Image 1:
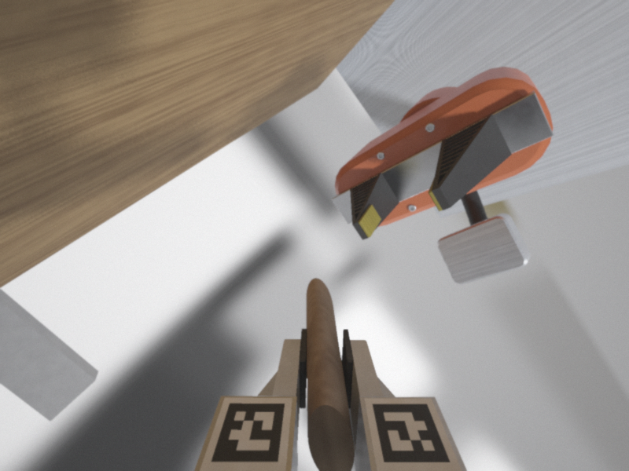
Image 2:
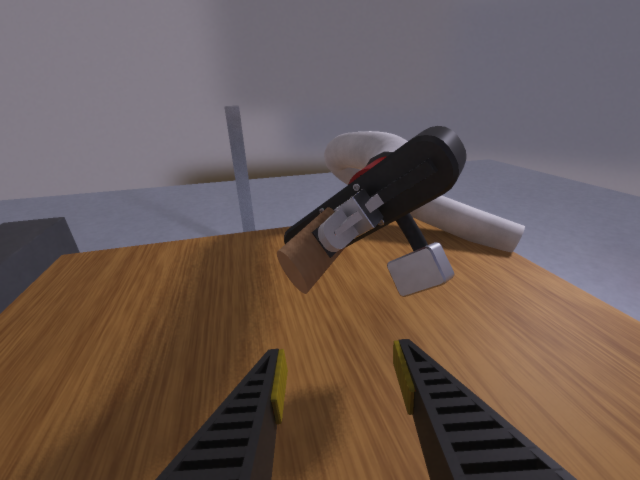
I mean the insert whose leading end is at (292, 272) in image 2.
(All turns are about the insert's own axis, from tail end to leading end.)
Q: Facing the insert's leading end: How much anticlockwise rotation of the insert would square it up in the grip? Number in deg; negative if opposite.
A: 9.1
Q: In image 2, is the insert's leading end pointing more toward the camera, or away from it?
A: toward
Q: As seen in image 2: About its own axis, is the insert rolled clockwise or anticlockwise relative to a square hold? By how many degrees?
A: clockwise, 9.1°
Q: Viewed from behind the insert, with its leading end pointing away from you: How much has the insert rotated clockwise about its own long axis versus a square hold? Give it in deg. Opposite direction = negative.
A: -9.1
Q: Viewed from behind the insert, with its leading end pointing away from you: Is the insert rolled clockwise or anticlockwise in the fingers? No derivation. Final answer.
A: anticlockwise
